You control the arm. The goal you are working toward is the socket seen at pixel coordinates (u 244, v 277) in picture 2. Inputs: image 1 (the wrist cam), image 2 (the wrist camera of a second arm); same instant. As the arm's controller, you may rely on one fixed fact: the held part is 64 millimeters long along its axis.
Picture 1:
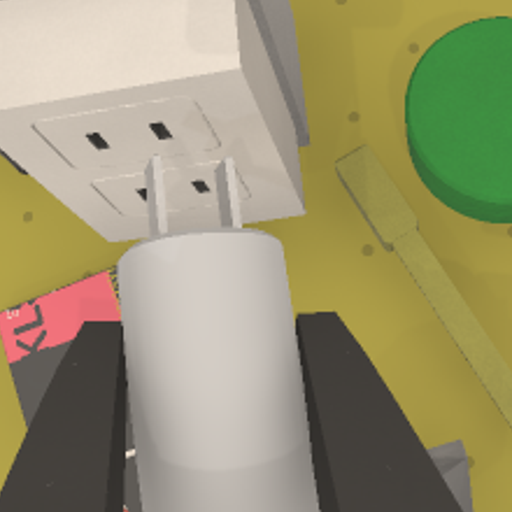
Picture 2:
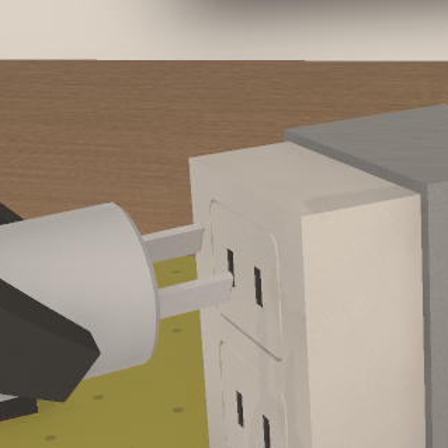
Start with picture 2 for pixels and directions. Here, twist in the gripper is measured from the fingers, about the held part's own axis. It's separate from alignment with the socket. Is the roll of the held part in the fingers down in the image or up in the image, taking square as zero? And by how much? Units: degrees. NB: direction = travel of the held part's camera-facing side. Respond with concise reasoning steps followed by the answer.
Across its tip, its midline runs from (200, 234) to (232, 289)
Square in the fingers, that would run from (199, 242) to (233, 280)
So it's rolled about 16° down in the image
Answer: 16° down
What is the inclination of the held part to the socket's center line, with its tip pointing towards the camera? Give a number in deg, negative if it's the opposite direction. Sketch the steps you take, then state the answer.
If it were straight, the held part would be seen about 69° from end-on
It's seen about 68° from end-on
Its tail end leans 69 - 68 = 1° closer to the camera, so its tip points farther from the camera
Answer: -1
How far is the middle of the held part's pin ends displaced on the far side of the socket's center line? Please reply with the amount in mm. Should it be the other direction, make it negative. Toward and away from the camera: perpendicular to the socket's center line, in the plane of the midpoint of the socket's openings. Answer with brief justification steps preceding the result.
Picture 2: tip at (216, 261), socket at (244, 277)
Picture 1: tip at (188, 161), socket at (129, 136)
Let g be the gap along the axis, d the offset away from picture 2's camera, and s the offset downward in picture 2
s ≈ -3.9 mm
In picture 2 it looks 4.3 mm out along the axis: 0.93 g + 0.37 d = 4.3
In picture 1 it looks 10.1 mm across the axis (right is positive): -0.78 d + 0.62 s = 10.1
Solving: g = 11.0 mm, d = -16.0 mm
Answer: -16.0
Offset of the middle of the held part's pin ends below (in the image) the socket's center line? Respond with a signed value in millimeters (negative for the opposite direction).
-3.9
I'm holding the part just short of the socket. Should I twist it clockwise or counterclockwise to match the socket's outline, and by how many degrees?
Counterclockwise, 29 degrees.
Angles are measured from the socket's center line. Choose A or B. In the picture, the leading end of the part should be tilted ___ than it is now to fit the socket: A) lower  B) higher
A
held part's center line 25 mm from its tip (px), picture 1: (204, 302)
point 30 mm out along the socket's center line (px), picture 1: (135, 289)
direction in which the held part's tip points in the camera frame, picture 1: [-0.15, -0.88, 0.45]
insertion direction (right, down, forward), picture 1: [-0.12, -0.87, 0.47]
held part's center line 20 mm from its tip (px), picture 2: (111, 285)
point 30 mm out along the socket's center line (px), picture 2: (97, 307)
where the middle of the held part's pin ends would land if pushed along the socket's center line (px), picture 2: (272, 250)
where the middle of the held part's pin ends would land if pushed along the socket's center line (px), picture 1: (184, 104)
